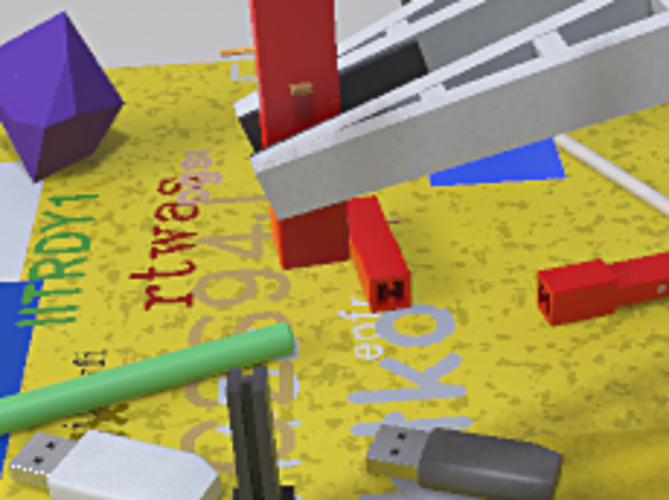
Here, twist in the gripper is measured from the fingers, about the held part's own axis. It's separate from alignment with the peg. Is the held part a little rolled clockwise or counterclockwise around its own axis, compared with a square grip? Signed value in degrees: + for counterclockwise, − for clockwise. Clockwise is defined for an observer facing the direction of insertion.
0
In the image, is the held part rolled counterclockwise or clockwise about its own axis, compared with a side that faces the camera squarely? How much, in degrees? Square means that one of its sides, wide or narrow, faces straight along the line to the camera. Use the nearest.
counterclockwise, 8°
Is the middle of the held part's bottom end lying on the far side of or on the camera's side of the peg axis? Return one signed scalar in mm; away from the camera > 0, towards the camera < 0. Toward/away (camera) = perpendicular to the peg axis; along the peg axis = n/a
-2.9
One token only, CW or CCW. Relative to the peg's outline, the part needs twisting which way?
CW
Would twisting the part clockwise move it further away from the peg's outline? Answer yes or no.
No
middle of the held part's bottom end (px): (310, 248)
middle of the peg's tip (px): (246, 379)
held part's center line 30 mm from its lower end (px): (296, 68)
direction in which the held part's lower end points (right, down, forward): [0.03, 0.79, 0.61]
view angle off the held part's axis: 58°
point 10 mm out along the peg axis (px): (240, 329)
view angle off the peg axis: 53°
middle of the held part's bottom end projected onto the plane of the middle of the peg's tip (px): (321, 382)
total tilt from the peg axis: 0°
